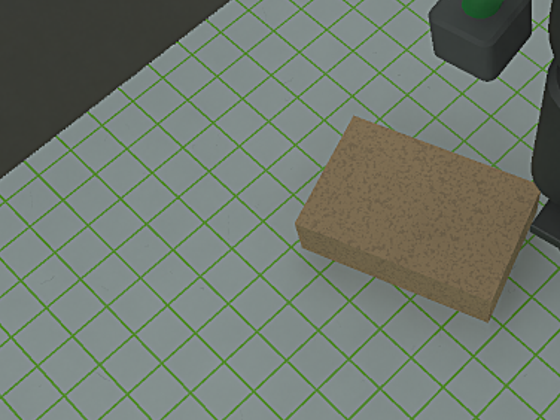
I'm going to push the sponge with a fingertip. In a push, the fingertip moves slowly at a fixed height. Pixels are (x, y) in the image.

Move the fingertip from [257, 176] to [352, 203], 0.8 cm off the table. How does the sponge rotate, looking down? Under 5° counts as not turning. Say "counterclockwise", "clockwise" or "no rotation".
no rotation
